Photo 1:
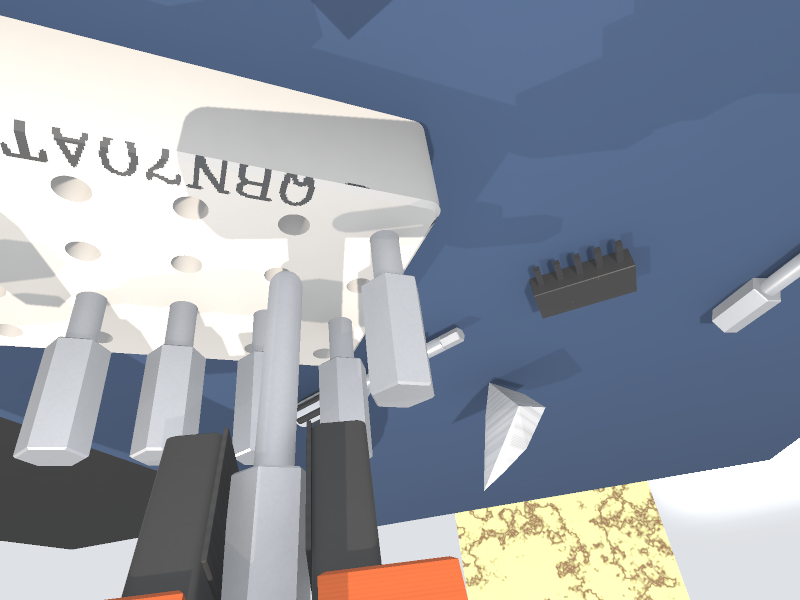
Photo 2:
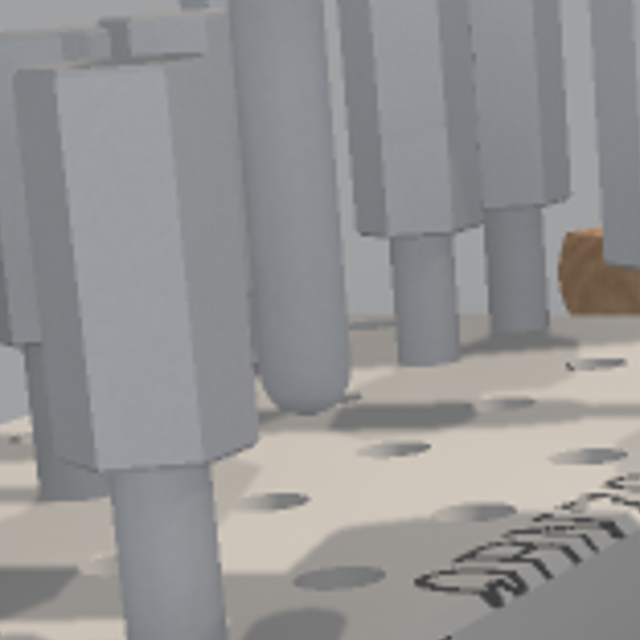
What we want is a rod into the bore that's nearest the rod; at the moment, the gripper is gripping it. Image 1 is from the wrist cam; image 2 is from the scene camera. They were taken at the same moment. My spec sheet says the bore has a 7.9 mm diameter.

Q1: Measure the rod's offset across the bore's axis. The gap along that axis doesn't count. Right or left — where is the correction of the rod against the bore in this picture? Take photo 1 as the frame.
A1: Right
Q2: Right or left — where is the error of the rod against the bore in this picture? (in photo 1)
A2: Left
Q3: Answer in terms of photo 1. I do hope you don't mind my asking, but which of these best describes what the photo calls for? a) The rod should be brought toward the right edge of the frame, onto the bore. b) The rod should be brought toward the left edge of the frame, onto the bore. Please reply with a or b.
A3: a
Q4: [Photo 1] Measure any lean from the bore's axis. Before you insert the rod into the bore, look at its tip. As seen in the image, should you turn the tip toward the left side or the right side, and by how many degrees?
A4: The left side, 3 degrees
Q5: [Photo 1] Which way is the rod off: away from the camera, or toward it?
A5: away
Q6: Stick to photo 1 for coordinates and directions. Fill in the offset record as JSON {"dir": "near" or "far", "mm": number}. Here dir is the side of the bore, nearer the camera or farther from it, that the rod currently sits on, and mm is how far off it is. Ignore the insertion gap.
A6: {"dir": "far", "mm": 2.1}
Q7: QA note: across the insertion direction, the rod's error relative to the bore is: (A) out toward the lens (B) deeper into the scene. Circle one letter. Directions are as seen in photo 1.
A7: B
